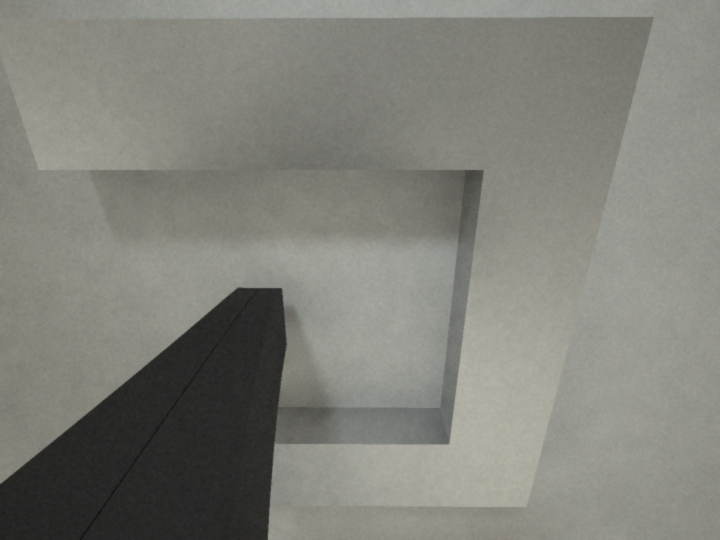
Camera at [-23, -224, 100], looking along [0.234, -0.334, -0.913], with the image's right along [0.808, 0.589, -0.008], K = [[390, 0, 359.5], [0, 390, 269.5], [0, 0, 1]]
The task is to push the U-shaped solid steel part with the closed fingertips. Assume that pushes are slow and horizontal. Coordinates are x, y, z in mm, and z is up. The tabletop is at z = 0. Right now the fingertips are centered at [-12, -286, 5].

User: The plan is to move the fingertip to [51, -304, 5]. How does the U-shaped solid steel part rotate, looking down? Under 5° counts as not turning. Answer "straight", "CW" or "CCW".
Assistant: CCW

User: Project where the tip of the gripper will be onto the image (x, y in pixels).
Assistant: [400, 450]
